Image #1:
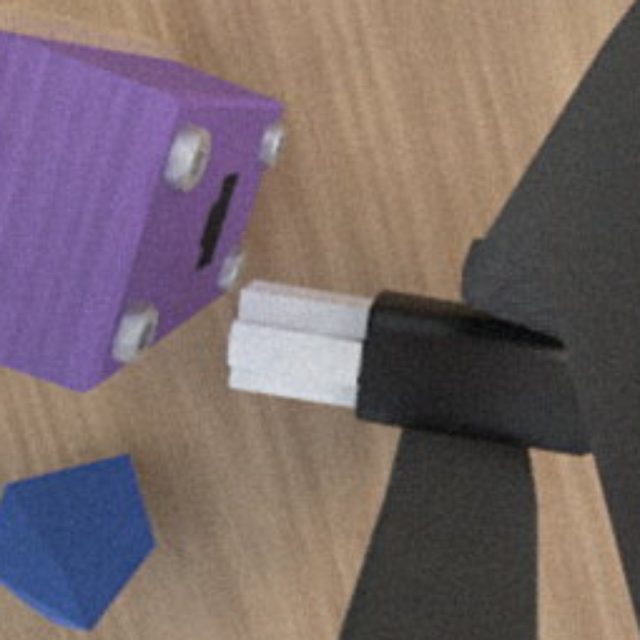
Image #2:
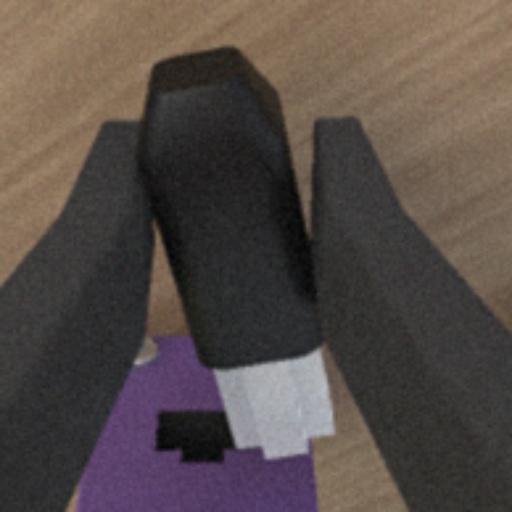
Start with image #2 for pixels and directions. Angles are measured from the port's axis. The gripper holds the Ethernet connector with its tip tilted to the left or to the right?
The tip is tilted to the right.
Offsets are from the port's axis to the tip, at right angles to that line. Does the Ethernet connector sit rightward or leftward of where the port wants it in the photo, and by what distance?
Rightward, 10.2 mm
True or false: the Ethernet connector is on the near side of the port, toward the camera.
True
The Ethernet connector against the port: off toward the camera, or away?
toward the camera
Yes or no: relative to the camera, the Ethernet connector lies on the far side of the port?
No
